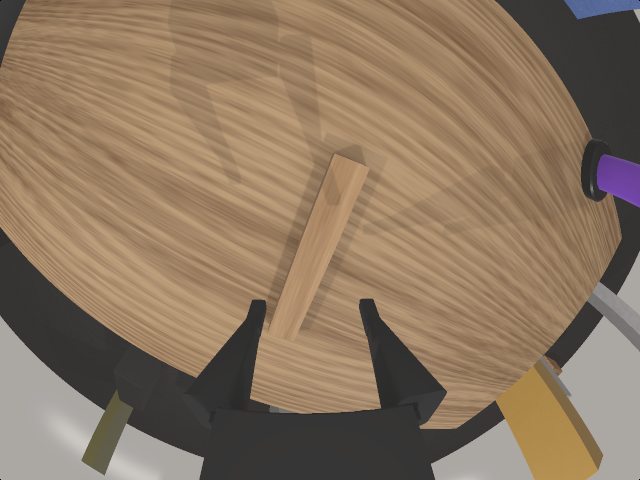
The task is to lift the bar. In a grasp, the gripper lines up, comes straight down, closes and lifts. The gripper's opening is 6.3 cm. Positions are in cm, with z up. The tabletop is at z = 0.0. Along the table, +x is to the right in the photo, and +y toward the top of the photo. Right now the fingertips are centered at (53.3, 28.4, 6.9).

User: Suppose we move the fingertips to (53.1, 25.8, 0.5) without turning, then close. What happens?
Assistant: It's held firmly, and lifts cleanly.

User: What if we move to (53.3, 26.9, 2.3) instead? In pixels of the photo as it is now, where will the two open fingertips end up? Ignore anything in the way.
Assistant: (276, 286) and (348, 285)

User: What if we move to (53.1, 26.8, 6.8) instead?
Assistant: (267, 320) and (354, 319)

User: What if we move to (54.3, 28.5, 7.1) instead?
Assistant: (280, 306) and (374, 304)

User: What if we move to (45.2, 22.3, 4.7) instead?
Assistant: (195, 337) and (258, 342)

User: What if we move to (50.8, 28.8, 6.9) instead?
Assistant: (231, 299) and (323, 300)

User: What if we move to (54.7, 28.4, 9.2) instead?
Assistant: (285, 328) and (388, 324)
